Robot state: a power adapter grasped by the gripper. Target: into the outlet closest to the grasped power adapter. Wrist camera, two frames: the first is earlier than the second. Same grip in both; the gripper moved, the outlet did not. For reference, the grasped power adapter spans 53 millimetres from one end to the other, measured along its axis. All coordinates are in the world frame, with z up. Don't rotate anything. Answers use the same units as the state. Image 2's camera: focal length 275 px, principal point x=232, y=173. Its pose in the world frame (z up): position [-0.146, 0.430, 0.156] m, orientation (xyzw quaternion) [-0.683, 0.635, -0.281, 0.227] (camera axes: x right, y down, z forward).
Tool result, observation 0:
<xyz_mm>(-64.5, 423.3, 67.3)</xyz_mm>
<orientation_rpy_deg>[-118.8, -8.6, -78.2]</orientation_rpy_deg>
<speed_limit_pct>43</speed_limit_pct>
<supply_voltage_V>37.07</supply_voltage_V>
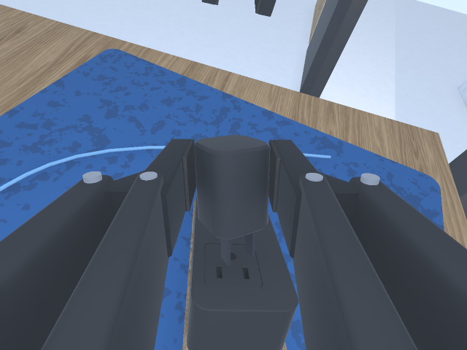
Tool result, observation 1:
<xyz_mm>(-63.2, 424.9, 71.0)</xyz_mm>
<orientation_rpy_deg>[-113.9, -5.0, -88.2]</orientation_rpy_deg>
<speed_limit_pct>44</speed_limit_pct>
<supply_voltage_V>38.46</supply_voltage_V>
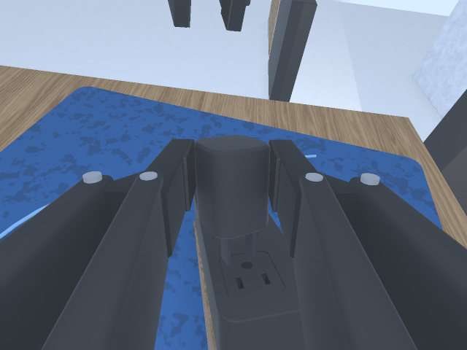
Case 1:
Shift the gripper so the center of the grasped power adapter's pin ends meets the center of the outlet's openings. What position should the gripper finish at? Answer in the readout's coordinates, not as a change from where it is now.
(-69.1, 415.5, 62.3)
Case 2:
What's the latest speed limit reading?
44%
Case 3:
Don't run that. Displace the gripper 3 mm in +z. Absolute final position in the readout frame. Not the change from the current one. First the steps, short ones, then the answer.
Now at (-63.2, 424.9, 71.0)
Move by (0.0, 0.0, 3.0)
x: -63.2 + 0.0 = -63.2
y: 424.9 + 0.0 = 424.9
z: 71.0 + 3.0 = 74.0
Final answer: (-63.2, 424.9, 74.0)
